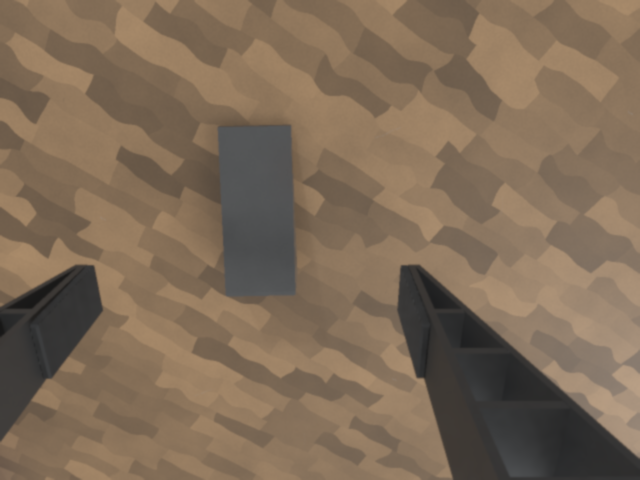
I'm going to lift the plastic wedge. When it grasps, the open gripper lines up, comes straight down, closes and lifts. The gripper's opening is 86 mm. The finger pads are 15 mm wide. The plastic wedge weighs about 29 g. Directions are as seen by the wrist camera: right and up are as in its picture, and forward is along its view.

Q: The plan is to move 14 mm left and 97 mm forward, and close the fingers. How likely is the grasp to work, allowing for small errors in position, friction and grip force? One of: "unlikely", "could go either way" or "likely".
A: likely

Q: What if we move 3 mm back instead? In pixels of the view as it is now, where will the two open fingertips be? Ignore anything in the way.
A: [95, 288] and [400, 288]

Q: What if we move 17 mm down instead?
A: [99, 346] and [398, 346]

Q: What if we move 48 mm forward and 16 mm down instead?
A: [156, 318] and [380, 318]
